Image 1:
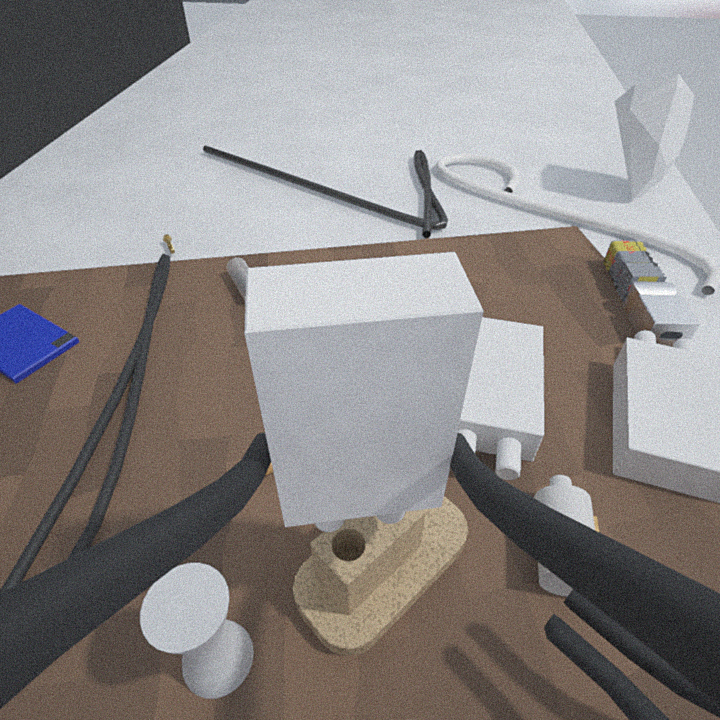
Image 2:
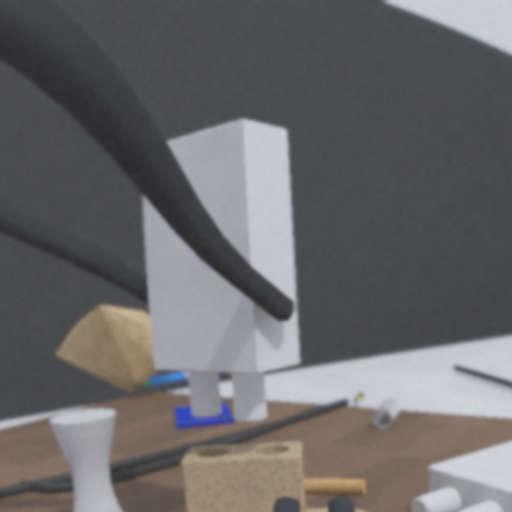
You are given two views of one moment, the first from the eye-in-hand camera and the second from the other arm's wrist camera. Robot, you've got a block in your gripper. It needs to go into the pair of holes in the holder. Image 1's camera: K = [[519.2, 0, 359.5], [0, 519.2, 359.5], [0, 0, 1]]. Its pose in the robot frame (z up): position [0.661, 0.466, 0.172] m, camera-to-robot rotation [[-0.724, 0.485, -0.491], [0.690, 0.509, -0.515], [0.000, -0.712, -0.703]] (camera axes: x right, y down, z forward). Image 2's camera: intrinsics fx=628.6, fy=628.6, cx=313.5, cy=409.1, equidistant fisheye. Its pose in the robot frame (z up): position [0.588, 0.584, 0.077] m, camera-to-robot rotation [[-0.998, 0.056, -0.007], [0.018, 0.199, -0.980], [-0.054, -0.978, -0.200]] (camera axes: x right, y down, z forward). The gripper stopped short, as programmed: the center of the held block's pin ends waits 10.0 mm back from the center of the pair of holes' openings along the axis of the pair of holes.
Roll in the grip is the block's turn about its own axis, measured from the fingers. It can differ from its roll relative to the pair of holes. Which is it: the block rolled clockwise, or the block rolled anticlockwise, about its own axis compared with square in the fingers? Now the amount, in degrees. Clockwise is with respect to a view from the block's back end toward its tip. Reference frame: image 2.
Anticlockwise, 8°
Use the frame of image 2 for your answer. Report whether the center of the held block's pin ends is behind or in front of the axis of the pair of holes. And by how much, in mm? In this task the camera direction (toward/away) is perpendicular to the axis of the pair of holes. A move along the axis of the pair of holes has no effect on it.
Behind, 1 mm
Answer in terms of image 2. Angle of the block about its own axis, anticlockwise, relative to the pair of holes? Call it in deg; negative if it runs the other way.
-35
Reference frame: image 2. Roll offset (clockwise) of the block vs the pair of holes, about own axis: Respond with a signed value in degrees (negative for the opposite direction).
35
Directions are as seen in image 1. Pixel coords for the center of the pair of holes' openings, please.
x=369, y=525
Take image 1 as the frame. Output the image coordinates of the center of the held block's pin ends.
x=359, y=514
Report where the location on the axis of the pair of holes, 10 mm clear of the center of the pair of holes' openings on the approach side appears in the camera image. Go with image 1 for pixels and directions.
x=370, y=508
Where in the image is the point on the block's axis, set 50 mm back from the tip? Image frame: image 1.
x=359, y=393
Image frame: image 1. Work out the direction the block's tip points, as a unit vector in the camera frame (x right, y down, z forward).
[0.00, 0.71, 0.70]
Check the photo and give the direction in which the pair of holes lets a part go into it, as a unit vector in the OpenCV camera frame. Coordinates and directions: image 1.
[0.00, 0.71, 0.70]
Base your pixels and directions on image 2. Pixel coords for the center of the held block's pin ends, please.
x=228, y=416
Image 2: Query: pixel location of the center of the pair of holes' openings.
x=242, y=451
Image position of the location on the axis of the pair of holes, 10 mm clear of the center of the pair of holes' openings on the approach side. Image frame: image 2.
x=240, y=416
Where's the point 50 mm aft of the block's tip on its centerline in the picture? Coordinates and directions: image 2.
x=215, y=235
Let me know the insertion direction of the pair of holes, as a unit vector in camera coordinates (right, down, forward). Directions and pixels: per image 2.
[0.05, 0.98, 0.20]
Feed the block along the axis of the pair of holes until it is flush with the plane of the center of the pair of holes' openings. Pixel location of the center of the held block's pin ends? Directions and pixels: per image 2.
x=231, y=451
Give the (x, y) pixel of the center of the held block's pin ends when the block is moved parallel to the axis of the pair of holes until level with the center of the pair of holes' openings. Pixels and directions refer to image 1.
x=359, y=531
